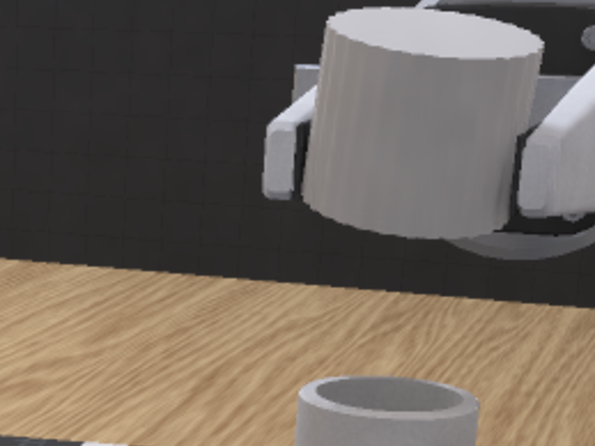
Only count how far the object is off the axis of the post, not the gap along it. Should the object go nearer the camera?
Yes
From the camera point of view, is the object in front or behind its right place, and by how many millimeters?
Behind, 9 mm
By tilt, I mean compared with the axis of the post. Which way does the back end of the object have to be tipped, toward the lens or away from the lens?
Away from the lens
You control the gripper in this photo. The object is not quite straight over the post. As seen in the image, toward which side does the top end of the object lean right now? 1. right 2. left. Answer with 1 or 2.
1
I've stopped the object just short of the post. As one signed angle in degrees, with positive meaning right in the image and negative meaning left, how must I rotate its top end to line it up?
-5°
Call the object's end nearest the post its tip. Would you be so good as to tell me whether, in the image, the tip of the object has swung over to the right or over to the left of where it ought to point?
It has swung 5° over to the left.
